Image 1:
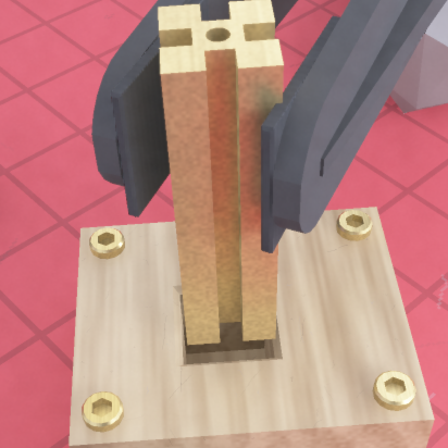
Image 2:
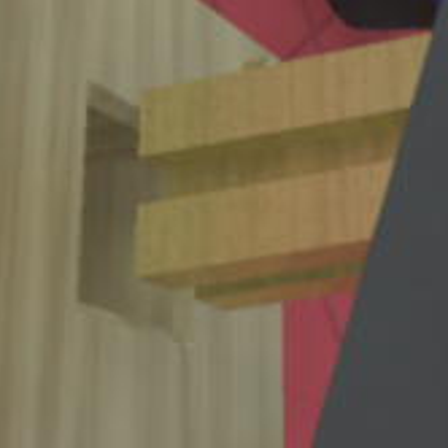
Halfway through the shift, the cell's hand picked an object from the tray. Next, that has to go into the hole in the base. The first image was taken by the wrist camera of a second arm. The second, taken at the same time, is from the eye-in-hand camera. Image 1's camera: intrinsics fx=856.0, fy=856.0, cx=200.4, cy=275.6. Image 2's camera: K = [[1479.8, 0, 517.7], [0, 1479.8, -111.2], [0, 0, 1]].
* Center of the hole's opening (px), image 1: (225, 321)
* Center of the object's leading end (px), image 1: (228, 307)
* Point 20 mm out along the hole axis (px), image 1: (222, 244)
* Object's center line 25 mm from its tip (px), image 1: (224, 204)
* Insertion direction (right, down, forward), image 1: [0.05, 0.66, 0.75]
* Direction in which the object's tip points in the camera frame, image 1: [0.05, 0.66, 0.75]
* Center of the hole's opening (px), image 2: (142, 217)
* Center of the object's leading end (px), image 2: (184, 203)
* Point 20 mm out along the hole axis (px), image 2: (365, 178)
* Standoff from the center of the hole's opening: 4.2 mm
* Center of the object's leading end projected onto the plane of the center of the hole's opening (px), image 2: (139, 211)
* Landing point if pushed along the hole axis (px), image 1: (228, 322)

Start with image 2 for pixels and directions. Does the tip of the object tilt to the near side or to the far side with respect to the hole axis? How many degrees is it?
0°

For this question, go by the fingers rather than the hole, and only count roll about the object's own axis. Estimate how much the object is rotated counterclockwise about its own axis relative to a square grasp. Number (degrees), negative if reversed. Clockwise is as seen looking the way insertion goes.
27
